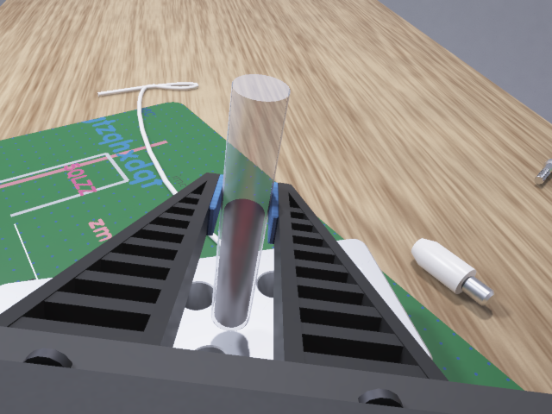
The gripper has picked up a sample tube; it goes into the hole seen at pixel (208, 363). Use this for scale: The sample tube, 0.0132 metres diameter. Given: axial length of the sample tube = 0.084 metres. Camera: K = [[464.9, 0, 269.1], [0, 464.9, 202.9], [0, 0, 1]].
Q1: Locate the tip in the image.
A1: (230, 316)
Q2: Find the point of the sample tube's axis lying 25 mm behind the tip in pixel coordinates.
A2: (237, 266)
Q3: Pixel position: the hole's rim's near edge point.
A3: (208, 382)
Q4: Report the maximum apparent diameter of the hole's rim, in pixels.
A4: 42
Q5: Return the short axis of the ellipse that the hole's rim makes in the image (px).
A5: 36
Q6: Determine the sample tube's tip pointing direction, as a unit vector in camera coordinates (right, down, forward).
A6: [-0.14, 0.76, 0.63]
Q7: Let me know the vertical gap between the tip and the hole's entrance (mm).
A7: 10
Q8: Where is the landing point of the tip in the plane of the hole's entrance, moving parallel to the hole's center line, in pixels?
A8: (230, 334)
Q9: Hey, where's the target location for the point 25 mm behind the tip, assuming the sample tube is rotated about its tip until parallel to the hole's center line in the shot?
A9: (230, 263)
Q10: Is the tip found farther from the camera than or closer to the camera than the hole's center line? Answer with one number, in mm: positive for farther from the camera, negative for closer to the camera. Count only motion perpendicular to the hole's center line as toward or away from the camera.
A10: +11
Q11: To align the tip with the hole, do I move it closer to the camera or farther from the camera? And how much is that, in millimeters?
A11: 11 mm closer
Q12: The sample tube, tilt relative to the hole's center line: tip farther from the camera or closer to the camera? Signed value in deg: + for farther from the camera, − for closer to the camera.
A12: +3.1
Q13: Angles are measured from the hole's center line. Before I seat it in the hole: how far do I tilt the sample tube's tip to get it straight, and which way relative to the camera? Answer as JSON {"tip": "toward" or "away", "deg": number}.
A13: {"tip": "toward", "deg": 3.1}
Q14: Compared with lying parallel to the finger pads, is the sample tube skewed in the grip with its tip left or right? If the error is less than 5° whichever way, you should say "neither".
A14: neither
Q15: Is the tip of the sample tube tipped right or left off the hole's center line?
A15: left
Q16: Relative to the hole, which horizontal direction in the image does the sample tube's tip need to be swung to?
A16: Right
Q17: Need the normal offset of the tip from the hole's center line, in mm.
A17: 14
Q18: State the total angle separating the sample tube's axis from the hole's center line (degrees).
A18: 5.6
